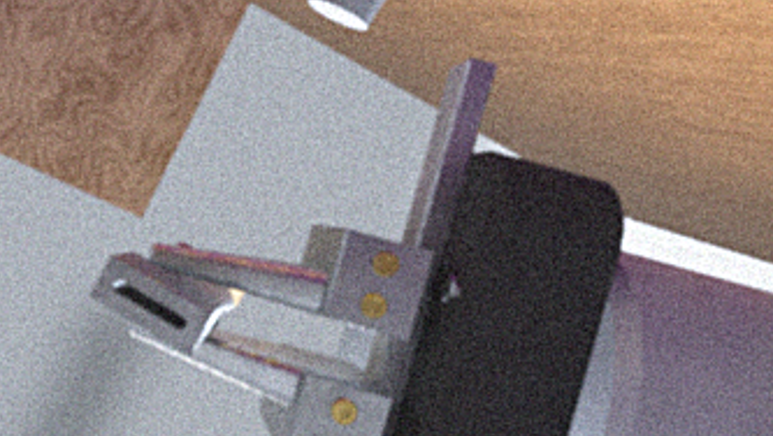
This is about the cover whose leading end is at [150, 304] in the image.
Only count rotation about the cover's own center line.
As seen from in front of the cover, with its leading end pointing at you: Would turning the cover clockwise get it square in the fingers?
no
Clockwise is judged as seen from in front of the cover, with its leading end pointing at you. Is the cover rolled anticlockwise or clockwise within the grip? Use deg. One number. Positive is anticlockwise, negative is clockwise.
-14.1
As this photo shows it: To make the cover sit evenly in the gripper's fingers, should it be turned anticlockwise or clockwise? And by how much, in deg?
anticlockwise, 14.1°
